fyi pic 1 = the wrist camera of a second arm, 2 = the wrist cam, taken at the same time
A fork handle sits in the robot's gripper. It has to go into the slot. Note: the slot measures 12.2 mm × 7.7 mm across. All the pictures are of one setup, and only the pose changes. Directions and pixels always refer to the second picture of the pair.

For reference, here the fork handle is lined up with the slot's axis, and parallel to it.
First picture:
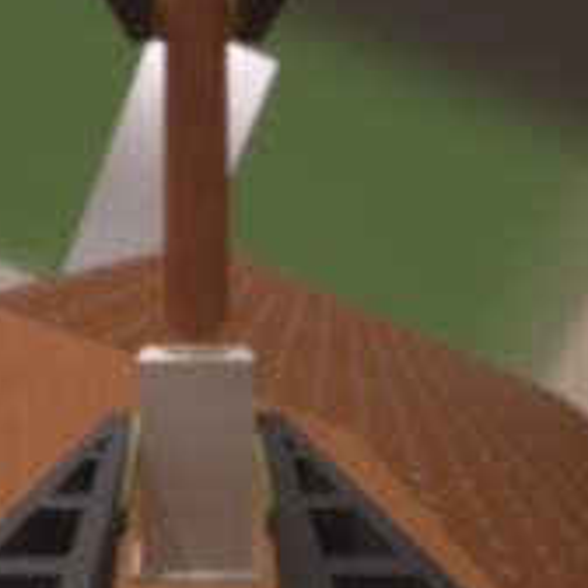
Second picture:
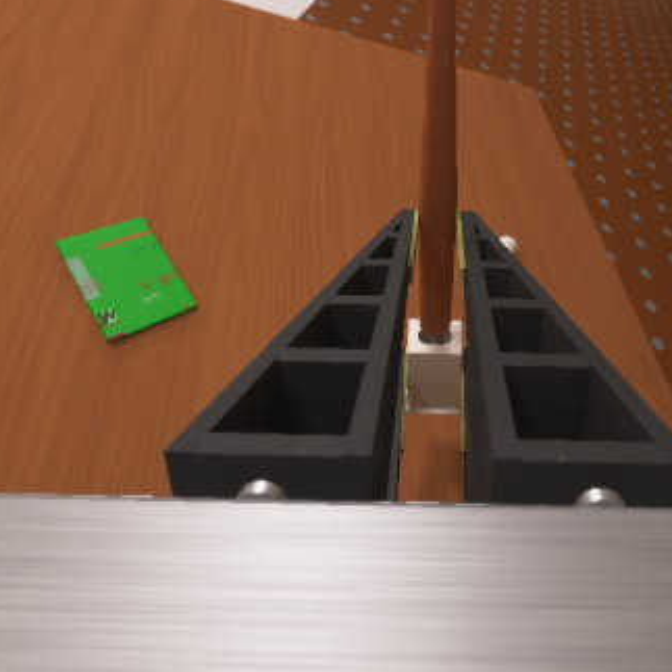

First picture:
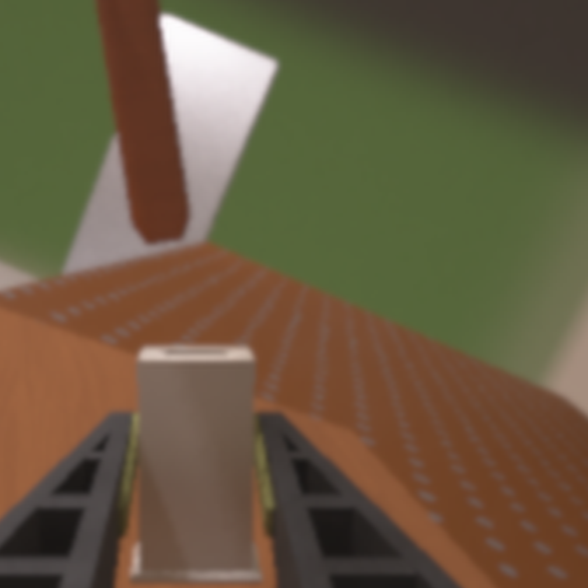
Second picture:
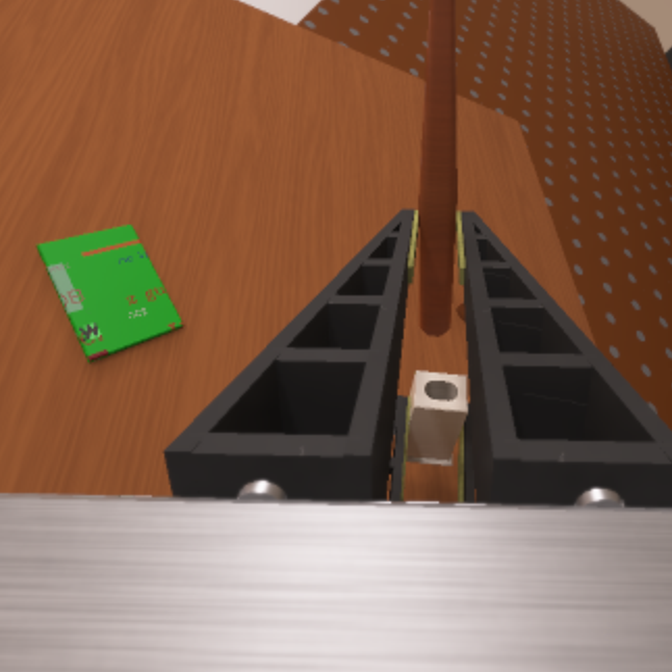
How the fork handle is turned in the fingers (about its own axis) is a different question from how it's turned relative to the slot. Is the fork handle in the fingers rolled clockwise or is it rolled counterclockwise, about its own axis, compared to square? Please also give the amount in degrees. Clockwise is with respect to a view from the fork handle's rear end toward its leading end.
0°
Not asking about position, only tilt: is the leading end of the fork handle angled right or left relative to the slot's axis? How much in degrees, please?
right, 8°
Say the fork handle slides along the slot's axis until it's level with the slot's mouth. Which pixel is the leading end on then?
(426,362)

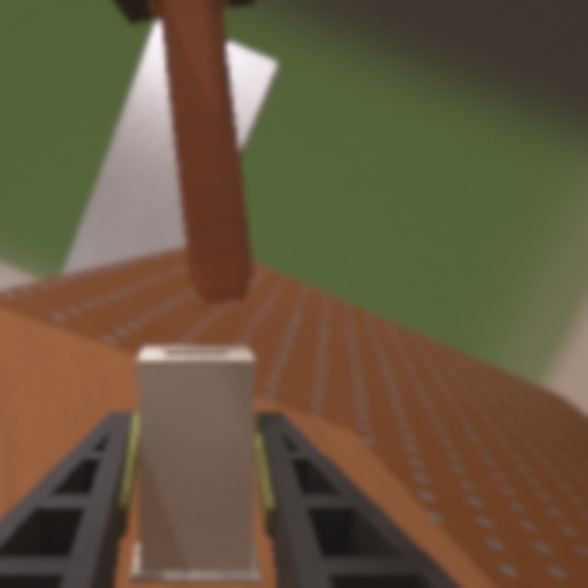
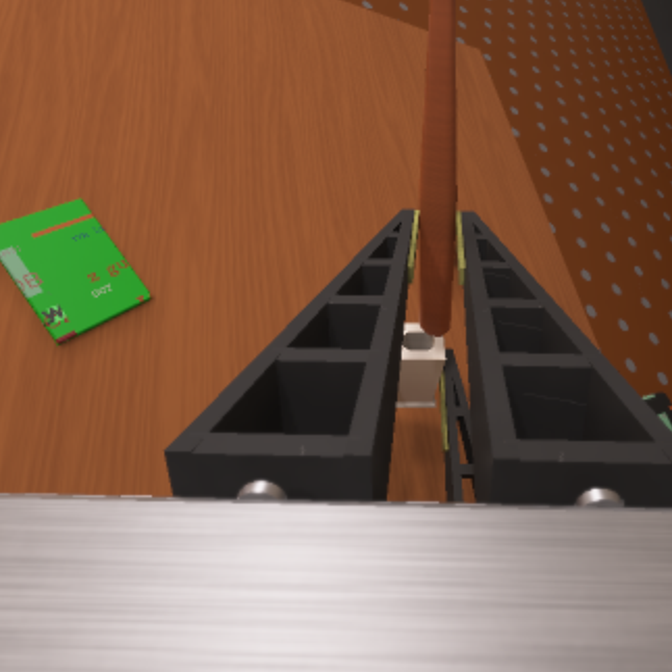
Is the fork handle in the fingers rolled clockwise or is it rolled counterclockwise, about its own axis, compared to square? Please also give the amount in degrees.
clockwise, 11°
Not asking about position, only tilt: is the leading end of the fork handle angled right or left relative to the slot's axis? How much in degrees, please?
right, 8°
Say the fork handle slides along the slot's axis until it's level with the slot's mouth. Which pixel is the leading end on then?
(431,344)

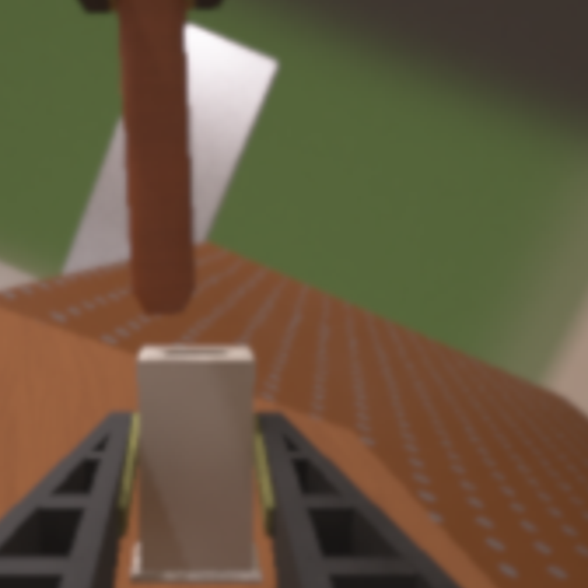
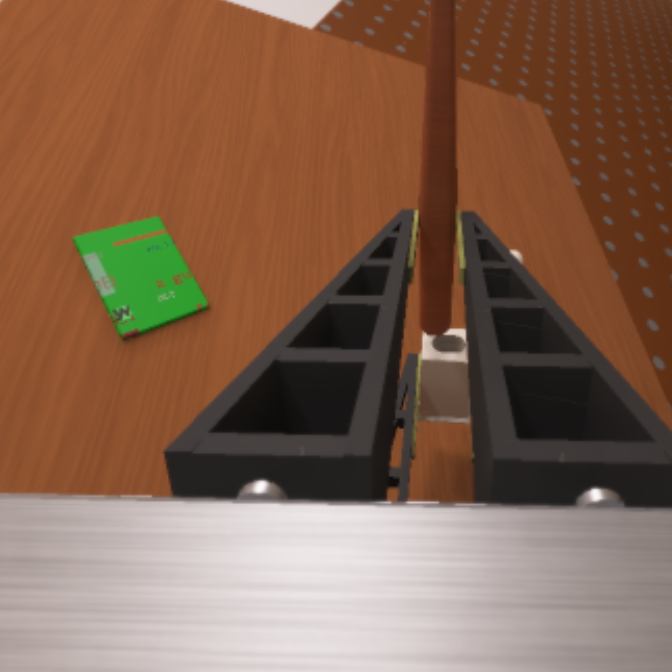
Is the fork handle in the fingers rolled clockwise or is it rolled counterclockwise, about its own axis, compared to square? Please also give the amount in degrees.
0°
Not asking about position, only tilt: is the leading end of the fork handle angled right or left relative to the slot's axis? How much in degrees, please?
right, 2°
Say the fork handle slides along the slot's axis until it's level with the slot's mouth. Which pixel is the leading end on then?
(434,343)

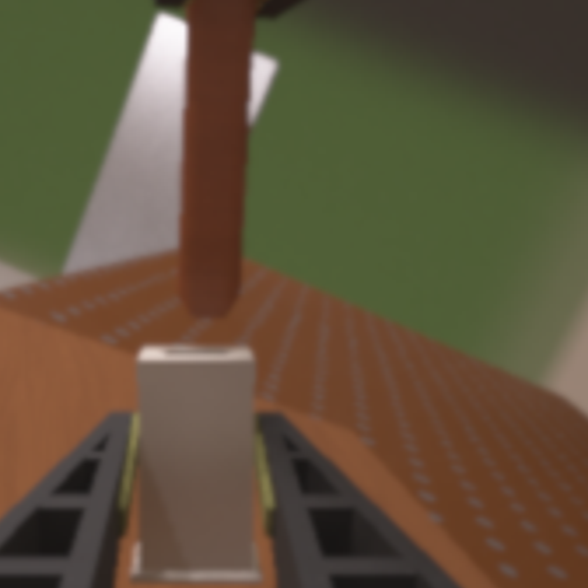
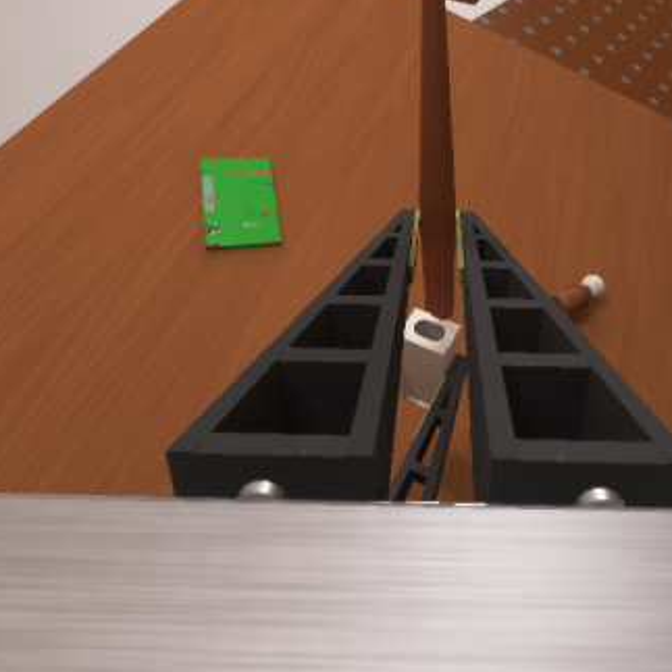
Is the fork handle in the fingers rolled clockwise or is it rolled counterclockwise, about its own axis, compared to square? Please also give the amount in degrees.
clockwise, 25°
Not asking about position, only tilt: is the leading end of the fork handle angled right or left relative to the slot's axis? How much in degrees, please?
right, 2°
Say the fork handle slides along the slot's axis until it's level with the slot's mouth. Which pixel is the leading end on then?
(439,324)
